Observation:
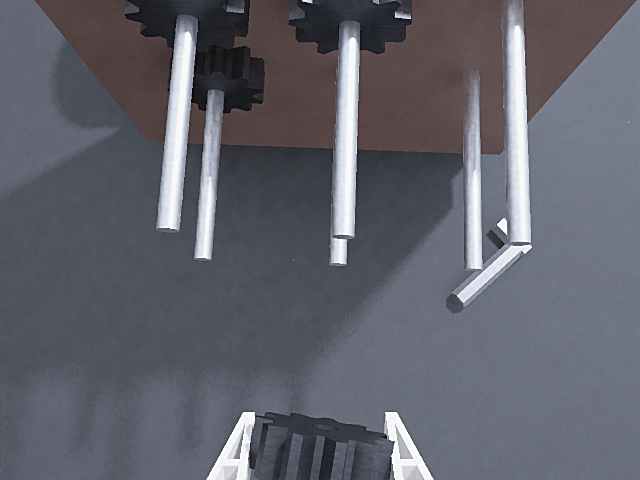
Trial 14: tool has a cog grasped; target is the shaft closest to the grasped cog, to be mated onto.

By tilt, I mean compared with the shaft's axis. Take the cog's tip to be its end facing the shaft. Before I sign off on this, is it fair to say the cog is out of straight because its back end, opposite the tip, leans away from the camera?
Yes

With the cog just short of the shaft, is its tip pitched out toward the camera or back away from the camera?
Out toward the camera

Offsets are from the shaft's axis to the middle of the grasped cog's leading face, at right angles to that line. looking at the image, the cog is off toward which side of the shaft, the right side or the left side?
the left side

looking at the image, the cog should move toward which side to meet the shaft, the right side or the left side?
the right side

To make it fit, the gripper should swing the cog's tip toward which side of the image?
Left

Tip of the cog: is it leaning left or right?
Right.

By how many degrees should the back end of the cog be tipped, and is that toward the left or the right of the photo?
7°, toward the right.
